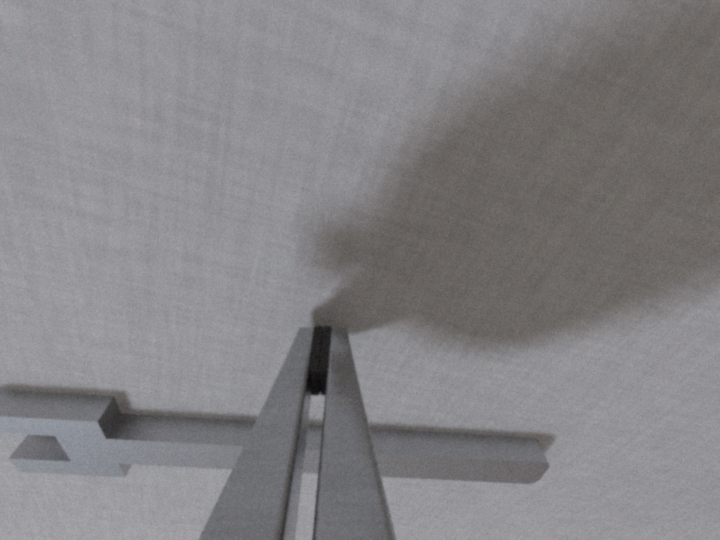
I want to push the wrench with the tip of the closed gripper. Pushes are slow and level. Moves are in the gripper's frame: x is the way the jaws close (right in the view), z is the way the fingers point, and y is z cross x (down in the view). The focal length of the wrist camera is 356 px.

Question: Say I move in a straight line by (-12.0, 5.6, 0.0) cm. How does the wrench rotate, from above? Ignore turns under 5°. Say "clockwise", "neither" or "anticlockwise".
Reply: anticlockwise

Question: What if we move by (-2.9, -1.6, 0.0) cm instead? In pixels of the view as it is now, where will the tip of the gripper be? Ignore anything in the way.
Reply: (221, 297)
